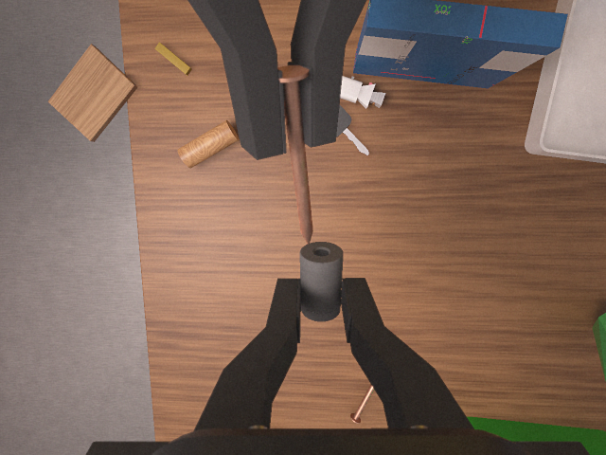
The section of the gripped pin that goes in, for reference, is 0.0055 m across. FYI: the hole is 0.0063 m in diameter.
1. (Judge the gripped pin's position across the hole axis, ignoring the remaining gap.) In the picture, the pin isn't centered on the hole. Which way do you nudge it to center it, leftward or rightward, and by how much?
Rightward, 5.8 mm
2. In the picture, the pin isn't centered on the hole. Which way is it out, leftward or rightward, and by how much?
Leftward, 5.8 mm
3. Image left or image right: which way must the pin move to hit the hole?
Image right
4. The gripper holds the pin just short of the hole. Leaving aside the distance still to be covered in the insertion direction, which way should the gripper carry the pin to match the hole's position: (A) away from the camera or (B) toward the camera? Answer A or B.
B
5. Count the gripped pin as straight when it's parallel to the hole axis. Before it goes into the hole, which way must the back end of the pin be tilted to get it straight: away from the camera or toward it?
The back end must be tilted 17° away from the camera.
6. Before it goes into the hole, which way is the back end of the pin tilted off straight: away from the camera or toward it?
The back end is tilted 17° toward the camera.
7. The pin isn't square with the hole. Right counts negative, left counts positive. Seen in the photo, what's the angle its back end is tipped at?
4°
